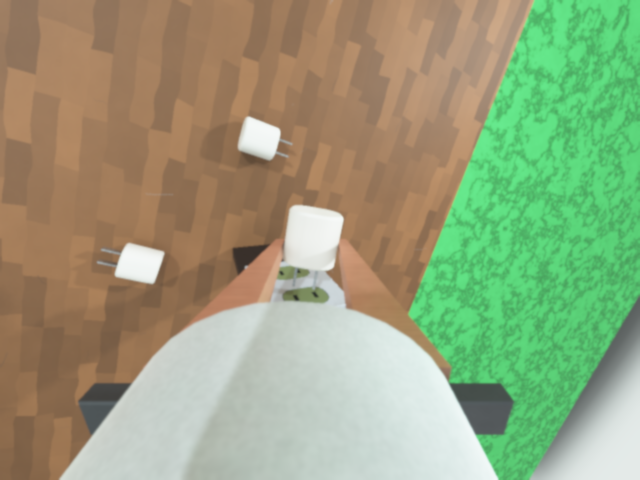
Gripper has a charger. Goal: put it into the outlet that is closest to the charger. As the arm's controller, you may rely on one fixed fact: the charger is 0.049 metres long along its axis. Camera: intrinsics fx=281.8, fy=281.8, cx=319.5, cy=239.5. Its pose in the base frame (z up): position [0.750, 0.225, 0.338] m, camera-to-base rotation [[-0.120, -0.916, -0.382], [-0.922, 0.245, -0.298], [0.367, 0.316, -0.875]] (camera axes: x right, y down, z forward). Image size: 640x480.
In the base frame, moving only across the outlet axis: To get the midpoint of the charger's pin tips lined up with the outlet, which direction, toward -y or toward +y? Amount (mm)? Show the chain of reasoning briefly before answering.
Move to the right ≈ 1.4 mm, along [-0.15, -0.93, 0.33]
Move away from the viewer ≈ -2.0 mm, along [-0.05, -0.32, -0.95]
y: 1.4 × -0.93 + -2.0 × -0.32 = -0.7 mm
Final answer: -y, 0.7 mm
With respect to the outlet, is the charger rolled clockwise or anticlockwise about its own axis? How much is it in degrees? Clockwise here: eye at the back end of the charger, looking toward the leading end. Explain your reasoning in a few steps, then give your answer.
Across its leading end, its midline runs from (292, 284) to (314, 288)
Matched to the outlet, that would run from (293, 286) to (314, 286)
So it's rolled about 22° clockwise
Final answer: Clockwise, 22 degrees
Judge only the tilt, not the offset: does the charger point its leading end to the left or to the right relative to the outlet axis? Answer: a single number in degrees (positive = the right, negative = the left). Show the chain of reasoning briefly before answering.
Leading end at (303, 286)
30 mm back along its center line: (311, 241)
If it were straight, that would be at (304, 241)
The difference has a component of 7.4 px to the right
At about 1.66 px/mm, that's 7.4 / 1.66 = 4.5 mm
Its back end leans asin(4.5 / 30) = 9° that way, so its leading end points to the left
Final answer: -9
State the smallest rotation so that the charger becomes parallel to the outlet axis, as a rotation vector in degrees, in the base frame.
[0, 0, 9]
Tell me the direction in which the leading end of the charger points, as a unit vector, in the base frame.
[-0.95, 0.32, 0.00]
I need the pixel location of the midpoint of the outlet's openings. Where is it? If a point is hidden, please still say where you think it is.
(305, 296)
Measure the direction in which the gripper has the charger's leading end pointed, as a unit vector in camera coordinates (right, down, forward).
[-0.18, 0.95, 0.26]
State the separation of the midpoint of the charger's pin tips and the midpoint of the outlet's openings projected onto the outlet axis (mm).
6.0 mm
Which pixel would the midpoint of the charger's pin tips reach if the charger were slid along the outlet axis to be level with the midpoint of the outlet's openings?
(303, 294)
